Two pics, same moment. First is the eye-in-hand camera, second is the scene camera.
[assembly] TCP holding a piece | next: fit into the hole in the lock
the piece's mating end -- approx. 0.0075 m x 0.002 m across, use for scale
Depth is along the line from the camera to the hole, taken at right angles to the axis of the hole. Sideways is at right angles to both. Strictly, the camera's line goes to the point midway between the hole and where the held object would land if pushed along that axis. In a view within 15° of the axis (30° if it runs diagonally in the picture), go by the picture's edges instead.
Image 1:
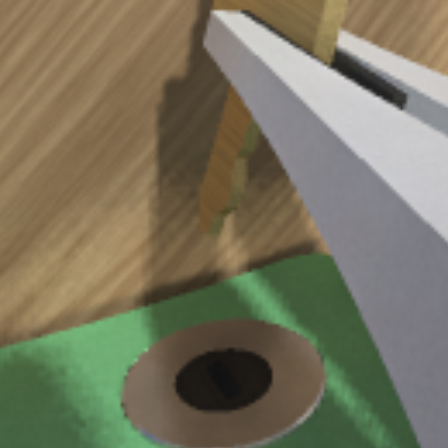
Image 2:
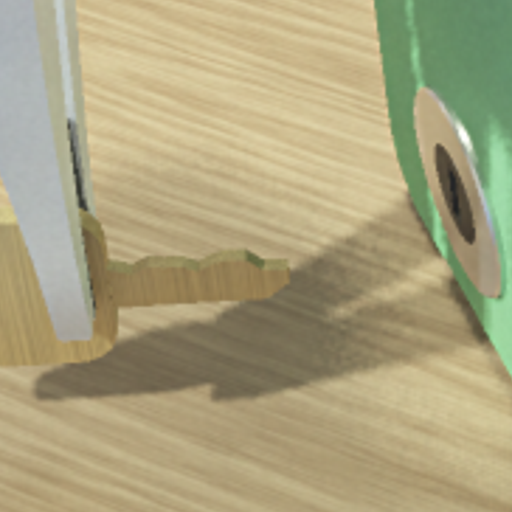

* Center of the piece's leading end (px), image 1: (209, 231)
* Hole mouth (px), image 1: (223, 379)
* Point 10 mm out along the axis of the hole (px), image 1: (222, 322)
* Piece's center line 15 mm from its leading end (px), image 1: (242, 124)
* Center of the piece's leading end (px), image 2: (288, 270)
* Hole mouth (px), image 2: (454, 194)
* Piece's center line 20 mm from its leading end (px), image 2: (129, 280)
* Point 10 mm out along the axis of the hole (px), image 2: (381, 219)
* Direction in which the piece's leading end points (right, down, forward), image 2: [1.00, -0.06, 0.00]
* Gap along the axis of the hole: 2.3 cm
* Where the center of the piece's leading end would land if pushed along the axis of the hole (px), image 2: (457, 211)
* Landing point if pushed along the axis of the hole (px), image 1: (214, 368)
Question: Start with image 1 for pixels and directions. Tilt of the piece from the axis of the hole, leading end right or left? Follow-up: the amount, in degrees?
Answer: 20 degrees left
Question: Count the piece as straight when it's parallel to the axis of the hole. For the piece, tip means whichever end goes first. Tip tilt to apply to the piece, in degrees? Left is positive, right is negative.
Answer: -20°
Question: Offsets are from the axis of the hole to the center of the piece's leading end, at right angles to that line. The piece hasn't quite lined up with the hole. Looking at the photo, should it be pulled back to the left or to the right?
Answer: It should be pulled back to the right.
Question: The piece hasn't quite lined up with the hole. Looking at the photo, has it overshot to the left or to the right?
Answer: It has overshot to the left.
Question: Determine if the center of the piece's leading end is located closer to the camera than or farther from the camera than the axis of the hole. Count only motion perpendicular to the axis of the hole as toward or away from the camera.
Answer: Farther
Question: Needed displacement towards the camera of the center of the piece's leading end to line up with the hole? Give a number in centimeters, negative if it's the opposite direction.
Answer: +0.3
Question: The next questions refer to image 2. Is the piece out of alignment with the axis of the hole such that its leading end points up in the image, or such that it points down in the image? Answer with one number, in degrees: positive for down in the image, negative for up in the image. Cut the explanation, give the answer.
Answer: +16
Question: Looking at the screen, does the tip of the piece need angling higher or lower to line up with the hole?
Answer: Higher
